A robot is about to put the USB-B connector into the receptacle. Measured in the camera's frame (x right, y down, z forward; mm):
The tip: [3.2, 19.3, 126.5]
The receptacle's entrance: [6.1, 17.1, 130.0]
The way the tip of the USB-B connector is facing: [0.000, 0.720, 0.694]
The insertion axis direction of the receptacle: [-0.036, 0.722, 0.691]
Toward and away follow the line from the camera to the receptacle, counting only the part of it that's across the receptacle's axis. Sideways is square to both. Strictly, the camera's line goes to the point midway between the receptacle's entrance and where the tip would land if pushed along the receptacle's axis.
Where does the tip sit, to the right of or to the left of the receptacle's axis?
left

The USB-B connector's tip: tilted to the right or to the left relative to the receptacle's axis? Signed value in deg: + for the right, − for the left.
2

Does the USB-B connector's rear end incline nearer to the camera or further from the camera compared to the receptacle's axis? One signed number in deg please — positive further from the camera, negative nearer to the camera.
0

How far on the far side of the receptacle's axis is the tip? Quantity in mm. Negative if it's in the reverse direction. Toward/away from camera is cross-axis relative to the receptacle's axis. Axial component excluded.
-4.3
